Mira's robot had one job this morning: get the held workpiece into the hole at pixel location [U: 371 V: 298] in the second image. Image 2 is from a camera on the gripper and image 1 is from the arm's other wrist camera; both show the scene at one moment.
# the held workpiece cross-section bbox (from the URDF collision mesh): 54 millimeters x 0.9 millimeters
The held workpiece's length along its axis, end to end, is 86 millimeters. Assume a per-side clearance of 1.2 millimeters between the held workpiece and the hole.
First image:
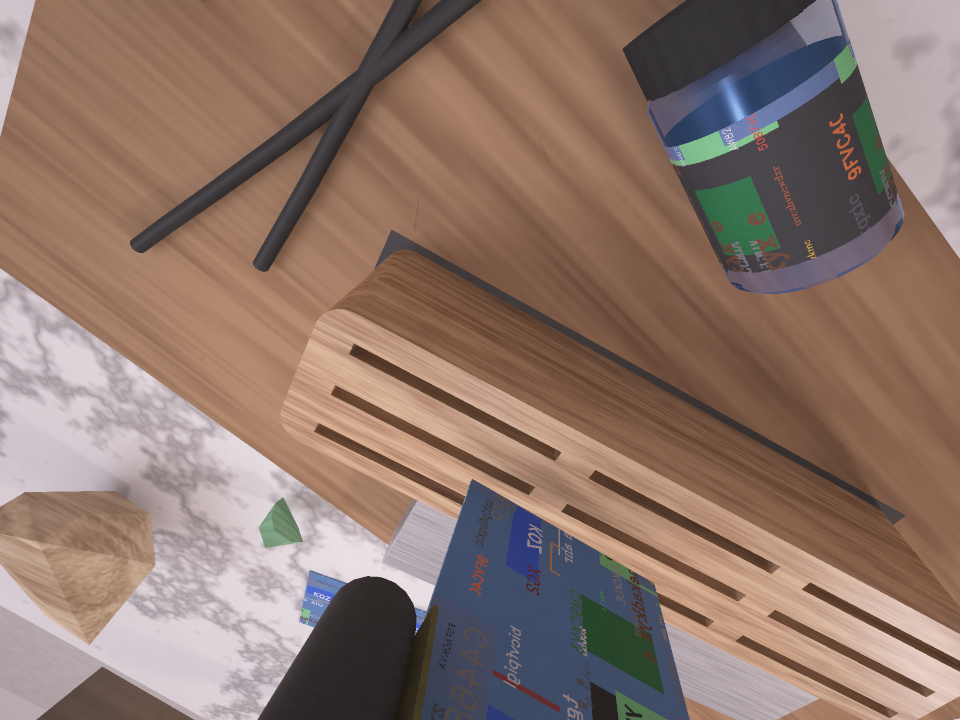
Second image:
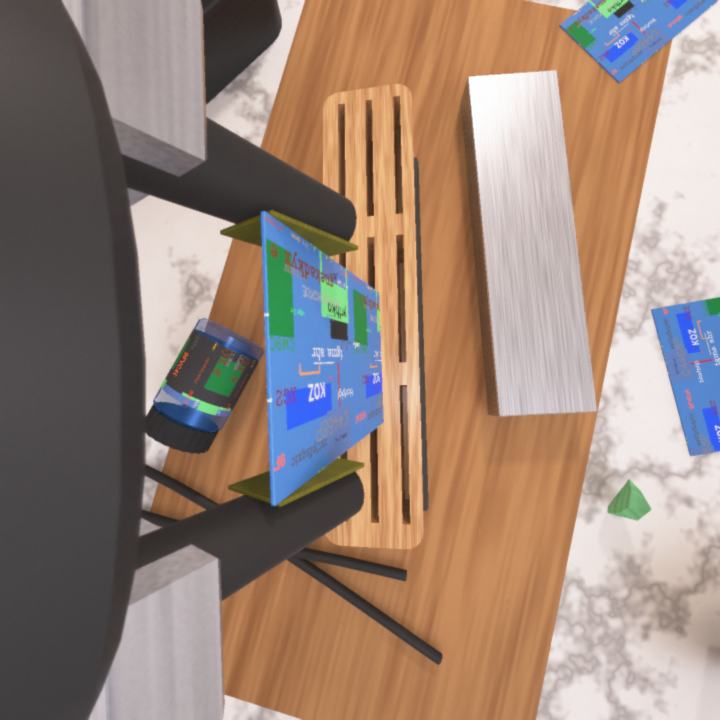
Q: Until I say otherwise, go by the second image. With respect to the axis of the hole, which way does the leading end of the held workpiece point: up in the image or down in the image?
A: Up
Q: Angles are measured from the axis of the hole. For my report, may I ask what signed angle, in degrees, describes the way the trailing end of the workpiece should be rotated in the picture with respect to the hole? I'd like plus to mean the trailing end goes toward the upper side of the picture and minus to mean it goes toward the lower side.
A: +6°
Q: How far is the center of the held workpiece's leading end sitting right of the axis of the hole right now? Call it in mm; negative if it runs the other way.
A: 4.2
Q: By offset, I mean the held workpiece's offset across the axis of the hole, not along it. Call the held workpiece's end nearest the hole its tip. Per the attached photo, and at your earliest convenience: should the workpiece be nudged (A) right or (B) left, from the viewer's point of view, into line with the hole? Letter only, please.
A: B
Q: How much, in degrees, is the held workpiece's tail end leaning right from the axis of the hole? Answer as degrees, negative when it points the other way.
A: -8
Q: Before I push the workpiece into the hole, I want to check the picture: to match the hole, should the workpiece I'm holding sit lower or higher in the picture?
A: higher
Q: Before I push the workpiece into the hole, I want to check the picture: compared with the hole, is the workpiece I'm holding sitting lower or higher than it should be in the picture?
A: lower
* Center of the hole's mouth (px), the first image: (655, 554)
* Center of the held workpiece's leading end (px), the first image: (562, 532)
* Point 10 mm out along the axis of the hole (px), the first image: (662, 584)
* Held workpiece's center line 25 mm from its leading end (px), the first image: (563, 601)
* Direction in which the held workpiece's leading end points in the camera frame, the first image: [0.13, -0.27, 0.95]
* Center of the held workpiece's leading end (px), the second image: (380, 357)
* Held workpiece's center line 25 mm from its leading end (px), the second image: (363, 357)
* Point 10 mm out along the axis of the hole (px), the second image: (368, 292)
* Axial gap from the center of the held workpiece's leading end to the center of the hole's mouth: 4.2 mm
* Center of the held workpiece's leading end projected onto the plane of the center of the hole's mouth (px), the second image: (381, 358)
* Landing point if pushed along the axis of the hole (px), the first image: (562, 520)
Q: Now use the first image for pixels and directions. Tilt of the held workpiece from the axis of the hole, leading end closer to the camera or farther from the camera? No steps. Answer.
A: Farther
